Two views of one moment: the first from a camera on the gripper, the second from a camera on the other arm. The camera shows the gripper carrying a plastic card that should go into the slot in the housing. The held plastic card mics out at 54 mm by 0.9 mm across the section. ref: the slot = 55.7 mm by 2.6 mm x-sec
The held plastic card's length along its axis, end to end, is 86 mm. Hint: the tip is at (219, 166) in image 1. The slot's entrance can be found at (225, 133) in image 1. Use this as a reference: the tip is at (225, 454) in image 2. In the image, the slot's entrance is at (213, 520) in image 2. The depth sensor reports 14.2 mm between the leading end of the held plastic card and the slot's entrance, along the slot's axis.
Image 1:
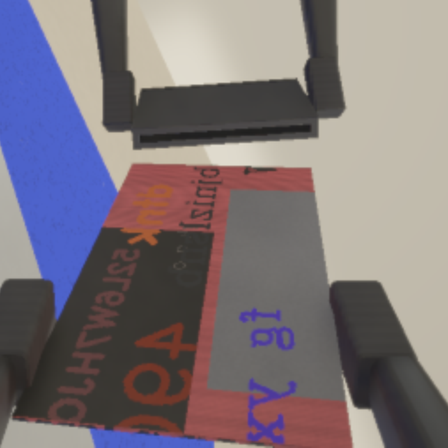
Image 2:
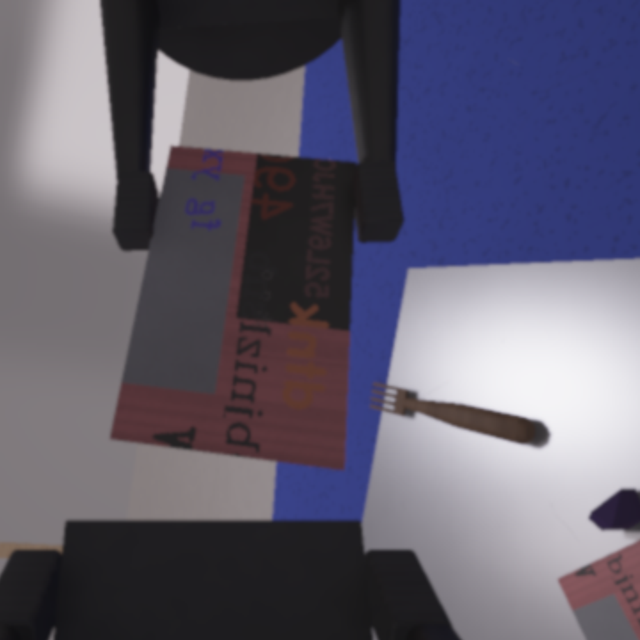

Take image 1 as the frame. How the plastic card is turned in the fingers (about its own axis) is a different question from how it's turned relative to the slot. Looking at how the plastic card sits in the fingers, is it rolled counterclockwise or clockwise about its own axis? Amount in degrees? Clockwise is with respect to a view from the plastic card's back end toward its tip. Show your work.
Across its tip, its midline runs from (137, 164) to (306, 168)
Square in the fingers, that would run from (136, 160) to (306, 172)
So it's rolled about 2° counterclockwise
Final answer: 2 degrees counterclockwise
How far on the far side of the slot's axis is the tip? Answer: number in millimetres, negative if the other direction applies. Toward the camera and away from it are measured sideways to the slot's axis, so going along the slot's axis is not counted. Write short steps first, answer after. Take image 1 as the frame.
Image 1: tip at (219, 166), slot at (225, 133)
Image 2: tip at (225, 454), slot at (213, 520)
Let g be the gap along the axis, d the offset away from image 1's camera, and s the offset to the right in image 1
s ≈ -2.9 mm
In image 1 it looks 9.4 mm out along the axis: 0.42 g + 0.91 d + 0.02 s = 9.4
In image 2 it looks 14.0 mm out along the axis: 1.0 g - 0.05 d = 14.0
Solving: g = 14.2 mm, d = 3.8 mm
Final answer: 3.8
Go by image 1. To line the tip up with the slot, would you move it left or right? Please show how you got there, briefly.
Tip at (219, 166), slot at (225, 133)
Gap along the axis ≈ 14.2 mm
Pushed straight in, it lands at (217, 145)
Its miss has a component of 9.0 px left
Scale that way ≈ 3.07 px/mm
Offset = 9.0 / 3.07 = 2.9 mm
Final answer: Right
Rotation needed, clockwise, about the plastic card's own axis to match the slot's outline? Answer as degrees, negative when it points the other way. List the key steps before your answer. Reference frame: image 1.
Across its tip, its midline runs from (137, 164) to (306, 168)
Matched to the slot, that would run from (137, 166) to (306, 166)
So it's rolled about 2° clockwise
Final answer: -2
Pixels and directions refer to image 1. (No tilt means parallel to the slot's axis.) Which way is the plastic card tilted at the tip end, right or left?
Right
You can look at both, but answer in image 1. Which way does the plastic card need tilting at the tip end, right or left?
Left
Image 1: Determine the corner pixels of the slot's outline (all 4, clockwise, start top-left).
(139, 135), (311, 124), (311, 131), (140, 142)
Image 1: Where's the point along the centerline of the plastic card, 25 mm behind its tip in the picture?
(211, 213)
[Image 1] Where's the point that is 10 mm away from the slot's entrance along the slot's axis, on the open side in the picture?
(227, 147)
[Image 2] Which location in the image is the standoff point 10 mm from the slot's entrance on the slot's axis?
(213, 471)
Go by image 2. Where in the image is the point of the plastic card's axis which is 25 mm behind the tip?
(237, 351)
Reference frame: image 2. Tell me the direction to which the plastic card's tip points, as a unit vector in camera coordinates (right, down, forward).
[-0.13, 0.90, -0.41]
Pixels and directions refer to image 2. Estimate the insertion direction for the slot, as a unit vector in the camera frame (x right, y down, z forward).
[0.00, 0.91, -0.41]
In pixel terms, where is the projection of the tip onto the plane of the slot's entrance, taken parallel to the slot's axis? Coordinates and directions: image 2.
(225, 521)
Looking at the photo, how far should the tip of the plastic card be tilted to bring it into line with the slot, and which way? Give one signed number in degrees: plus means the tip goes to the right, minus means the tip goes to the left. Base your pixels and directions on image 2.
8°
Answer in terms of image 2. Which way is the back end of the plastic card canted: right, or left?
It's canted right.
